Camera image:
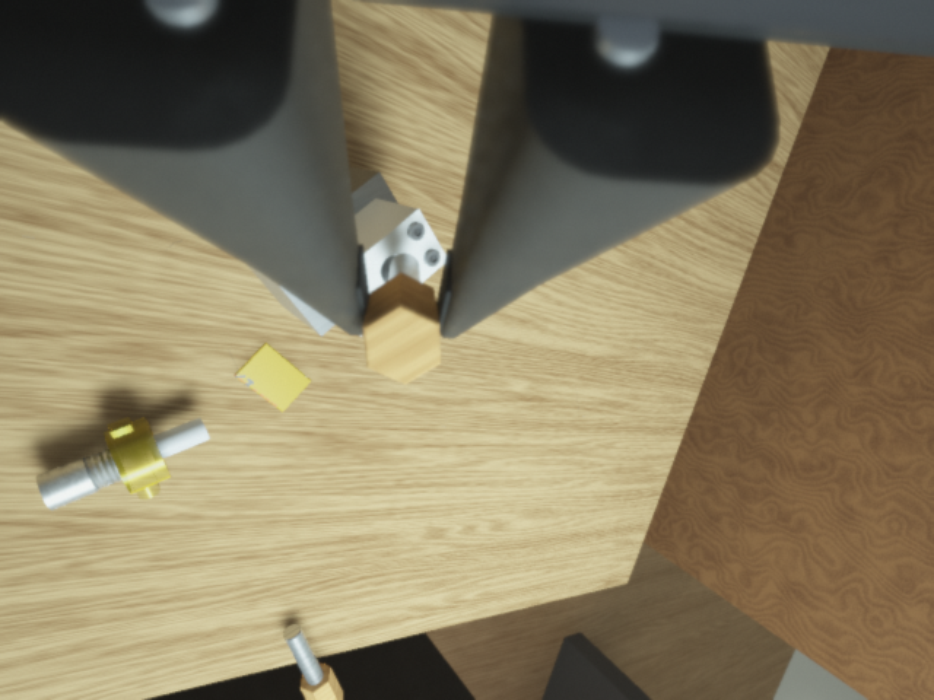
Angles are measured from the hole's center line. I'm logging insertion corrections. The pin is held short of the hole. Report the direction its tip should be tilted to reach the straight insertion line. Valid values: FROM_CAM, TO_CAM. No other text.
TO_CAM

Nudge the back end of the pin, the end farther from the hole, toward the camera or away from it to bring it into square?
Away from it

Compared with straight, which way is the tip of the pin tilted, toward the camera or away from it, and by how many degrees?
Away from the camera, 27°

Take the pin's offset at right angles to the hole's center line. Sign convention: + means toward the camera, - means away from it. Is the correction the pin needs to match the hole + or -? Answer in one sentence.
The correction is -.

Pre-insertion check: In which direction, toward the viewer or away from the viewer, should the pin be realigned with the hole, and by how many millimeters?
Away from the viewer, 1 mm

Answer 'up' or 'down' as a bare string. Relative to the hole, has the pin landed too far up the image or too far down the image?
up

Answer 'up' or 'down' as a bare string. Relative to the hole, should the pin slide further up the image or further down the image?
down

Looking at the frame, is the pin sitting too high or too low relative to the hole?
Too high

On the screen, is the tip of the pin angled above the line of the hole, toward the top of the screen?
Yes
